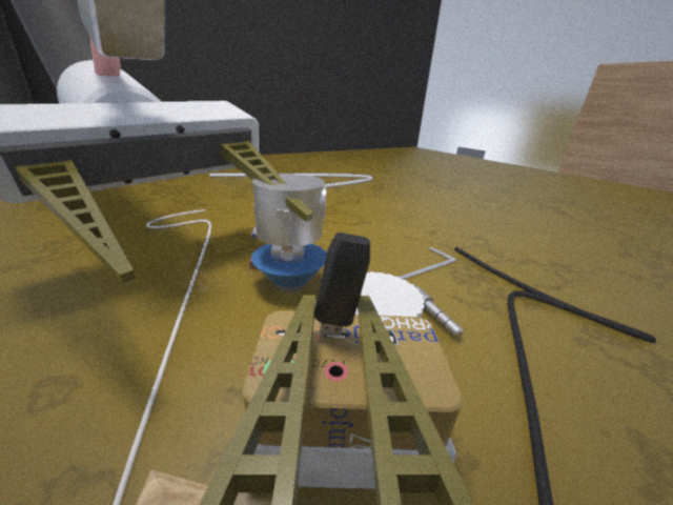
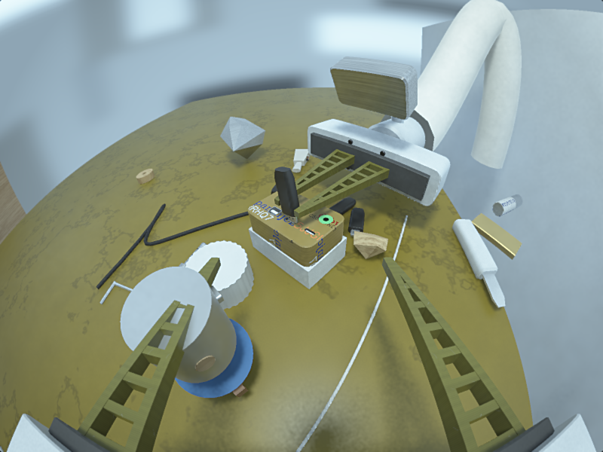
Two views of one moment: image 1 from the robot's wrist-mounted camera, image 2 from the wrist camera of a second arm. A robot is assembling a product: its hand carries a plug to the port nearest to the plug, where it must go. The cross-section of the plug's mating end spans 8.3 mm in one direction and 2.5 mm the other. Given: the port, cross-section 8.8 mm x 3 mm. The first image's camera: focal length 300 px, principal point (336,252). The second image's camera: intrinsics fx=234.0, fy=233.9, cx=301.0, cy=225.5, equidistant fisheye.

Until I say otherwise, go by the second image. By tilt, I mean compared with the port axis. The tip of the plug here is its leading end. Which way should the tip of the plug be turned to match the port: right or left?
Left

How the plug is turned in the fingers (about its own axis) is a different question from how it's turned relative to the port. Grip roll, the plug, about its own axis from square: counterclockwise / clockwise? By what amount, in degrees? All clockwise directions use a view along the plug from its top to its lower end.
0 degrees

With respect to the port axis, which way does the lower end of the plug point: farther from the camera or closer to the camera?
closer

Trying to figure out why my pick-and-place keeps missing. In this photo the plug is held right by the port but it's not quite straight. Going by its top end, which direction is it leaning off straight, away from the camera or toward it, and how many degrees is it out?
Away from the camera, 6°

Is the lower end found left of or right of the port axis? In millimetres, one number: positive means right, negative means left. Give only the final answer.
+1.6

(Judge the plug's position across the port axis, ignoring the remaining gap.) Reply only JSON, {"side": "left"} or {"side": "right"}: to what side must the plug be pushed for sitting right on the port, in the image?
{"side": "left"}

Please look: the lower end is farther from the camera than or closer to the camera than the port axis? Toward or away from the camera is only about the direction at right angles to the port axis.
closer

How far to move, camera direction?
1.7 mm away from the camera.
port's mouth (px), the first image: (336,334)
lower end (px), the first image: (329,333)
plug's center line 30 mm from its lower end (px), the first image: (346,262)
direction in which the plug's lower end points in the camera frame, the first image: [-0.19, 0.88, 0.44]
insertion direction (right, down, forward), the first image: [-0.05, 0.89, 0.45]
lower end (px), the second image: (293,221)
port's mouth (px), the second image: (290,220)
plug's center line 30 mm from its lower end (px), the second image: (285,182)
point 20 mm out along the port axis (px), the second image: (288,196)
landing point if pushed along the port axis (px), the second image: (293,221)
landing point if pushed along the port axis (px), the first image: (329,334)

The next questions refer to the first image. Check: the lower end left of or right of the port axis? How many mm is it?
left, 2.4 mm
